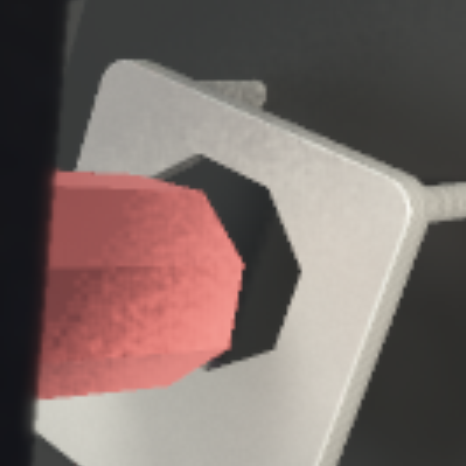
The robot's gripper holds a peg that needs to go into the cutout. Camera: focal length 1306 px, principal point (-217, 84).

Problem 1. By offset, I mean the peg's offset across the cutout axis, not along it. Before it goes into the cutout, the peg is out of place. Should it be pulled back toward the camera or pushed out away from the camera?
Pulled back
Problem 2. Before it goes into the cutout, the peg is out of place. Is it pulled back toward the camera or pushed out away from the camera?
Pushed out
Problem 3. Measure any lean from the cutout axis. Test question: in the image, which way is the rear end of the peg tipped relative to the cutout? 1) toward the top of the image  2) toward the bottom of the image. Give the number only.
1
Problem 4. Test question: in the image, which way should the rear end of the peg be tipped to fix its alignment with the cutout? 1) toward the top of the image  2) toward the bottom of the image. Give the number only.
2
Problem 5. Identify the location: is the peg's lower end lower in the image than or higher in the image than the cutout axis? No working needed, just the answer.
lower
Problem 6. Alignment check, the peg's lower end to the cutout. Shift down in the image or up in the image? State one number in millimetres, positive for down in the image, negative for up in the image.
-1.2
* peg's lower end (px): (152, 278)
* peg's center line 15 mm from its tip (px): (82, 280)
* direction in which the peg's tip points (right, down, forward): [0.80, 0.07, 0.60]
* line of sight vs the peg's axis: 37.2°
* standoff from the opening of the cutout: 9.5 mm
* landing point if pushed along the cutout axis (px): (193, 272)
